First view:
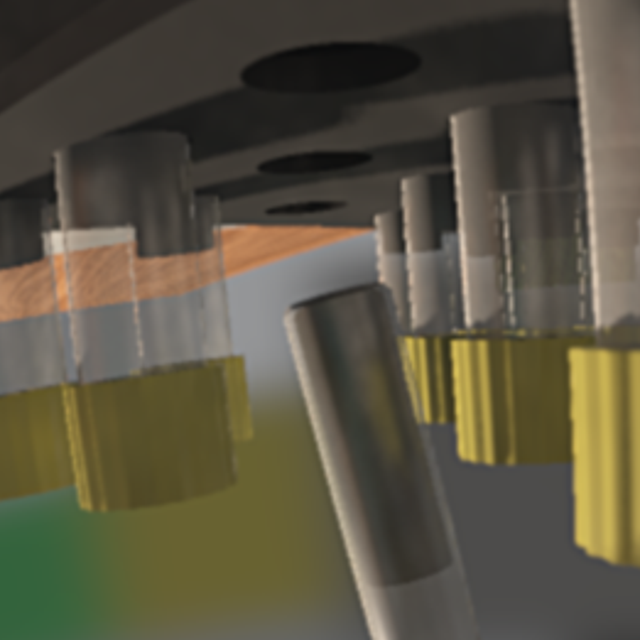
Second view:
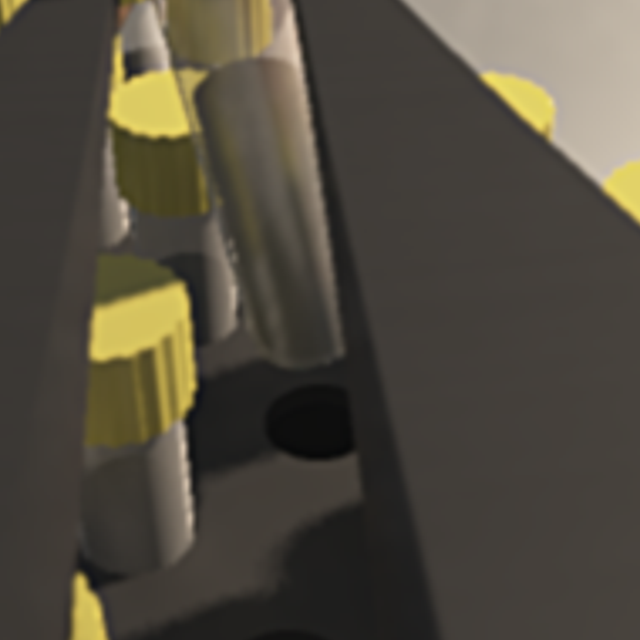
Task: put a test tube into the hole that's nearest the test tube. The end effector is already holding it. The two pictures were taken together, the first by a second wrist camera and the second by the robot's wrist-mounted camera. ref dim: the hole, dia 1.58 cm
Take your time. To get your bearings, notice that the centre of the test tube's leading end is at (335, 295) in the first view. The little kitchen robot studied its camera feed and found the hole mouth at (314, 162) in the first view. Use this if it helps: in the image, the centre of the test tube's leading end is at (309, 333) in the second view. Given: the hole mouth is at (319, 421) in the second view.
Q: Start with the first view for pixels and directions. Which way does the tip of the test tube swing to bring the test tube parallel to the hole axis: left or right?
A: right
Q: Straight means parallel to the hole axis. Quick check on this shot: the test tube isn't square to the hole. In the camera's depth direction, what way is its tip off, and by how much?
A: Away from the camera, 3°
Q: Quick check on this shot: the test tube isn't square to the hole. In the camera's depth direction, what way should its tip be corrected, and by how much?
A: Toward the camera, 3°
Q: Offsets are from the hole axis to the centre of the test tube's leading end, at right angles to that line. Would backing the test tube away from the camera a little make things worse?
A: No
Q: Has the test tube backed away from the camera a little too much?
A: No
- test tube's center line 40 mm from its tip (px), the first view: (409, 573)
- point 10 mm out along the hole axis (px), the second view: (319, 372)
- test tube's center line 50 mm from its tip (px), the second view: (225, 9)
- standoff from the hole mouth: 19 mm
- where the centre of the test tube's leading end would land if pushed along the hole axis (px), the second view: (309, 431)
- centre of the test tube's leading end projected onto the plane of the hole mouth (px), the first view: (324, 159)
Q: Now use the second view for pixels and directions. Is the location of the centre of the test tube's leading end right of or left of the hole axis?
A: left
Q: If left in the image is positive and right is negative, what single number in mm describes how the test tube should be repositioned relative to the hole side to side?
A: -1 mm
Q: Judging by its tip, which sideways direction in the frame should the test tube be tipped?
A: Left
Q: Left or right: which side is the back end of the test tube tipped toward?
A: Left
